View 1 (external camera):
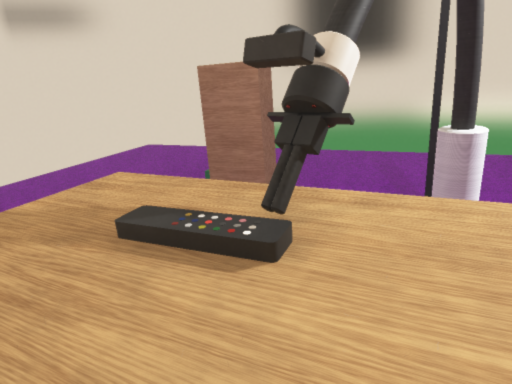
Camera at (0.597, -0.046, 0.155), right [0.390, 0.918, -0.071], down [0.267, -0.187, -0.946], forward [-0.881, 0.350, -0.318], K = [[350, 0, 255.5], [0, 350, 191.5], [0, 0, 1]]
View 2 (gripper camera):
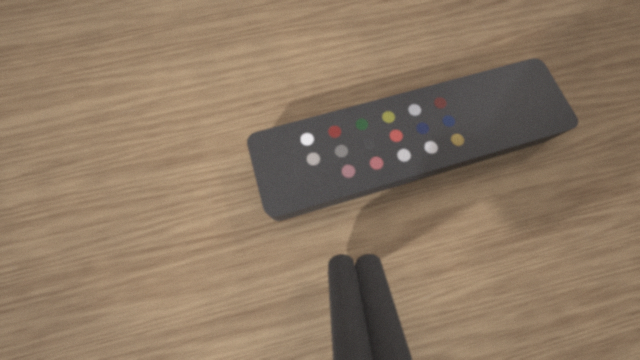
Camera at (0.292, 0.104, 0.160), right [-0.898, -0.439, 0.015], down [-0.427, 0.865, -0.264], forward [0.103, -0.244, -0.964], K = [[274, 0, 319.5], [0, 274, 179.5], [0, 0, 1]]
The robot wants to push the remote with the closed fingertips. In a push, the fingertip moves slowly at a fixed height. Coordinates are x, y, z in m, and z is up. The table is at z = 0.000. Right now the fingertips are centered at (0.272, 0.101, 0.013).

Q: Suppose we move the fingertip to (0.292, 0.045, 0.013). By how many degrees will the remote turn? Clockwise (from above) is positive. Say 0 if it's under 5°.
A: 14

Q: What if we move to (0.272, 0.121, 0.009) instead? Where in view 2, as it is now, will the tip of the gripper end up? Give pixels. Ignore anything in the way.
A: (336, 304)

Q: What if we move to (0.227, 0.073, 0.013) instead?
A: (453, 255)

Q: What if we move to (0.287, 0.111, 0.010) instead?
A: (317, 271)

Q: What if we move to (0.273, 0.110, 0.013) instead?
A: (344, 282)
